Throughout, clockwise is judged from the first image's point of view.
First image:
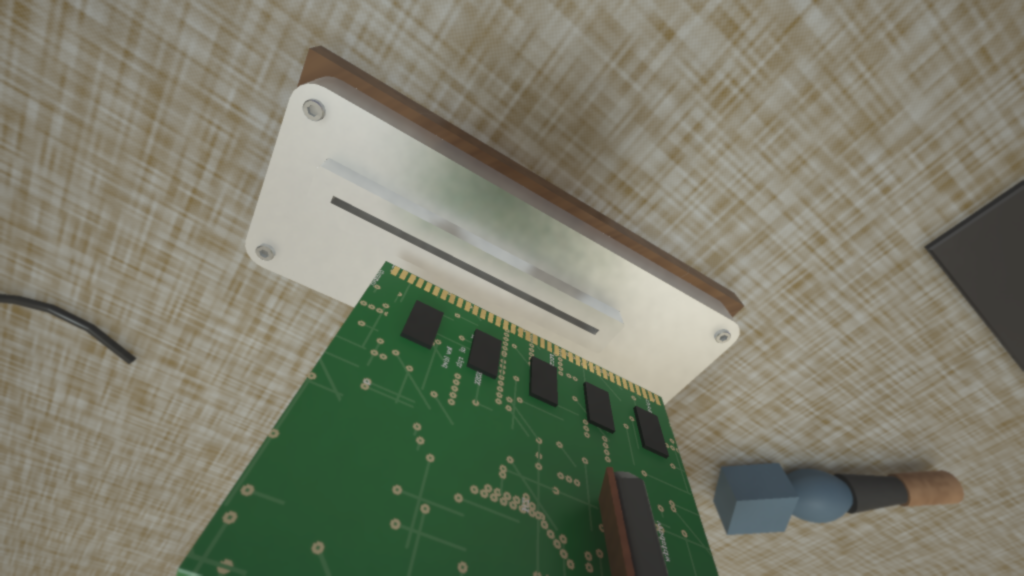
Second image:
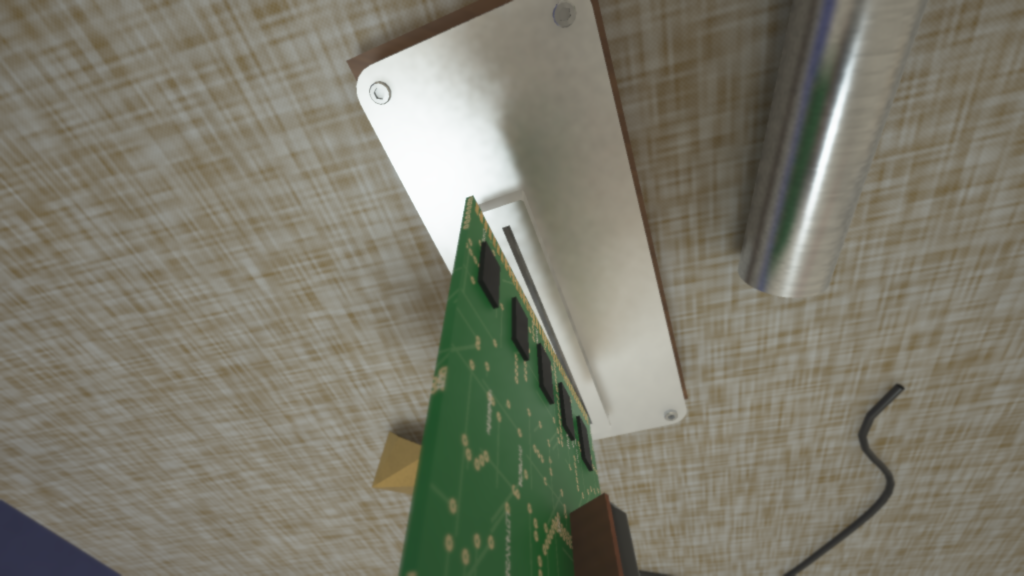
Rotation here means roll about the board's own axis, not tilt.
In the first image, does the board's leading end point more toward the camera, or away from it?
Away
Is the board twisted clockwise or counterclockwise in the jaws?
Clockwise
